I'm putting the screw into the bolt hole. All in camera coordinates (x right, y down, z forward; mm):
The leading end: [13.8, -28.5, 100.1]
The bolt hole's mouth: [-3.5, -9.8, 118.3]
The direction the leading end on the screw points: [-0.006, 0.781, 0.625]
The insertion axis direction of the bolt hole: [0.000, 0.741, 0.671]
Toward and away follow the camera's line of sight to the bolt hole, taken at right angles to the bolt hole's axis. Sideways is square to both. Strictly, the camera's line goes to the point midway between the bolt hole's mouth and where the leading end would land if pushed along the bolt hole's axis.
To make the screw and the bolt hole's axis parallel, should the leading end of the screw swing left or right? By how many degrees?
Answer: right, 0.2 degrees
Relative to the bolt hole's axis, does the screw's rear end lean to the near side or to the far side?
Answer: far side
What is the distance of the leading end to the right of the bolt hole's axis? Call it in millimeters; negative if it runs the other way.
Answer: 17.3
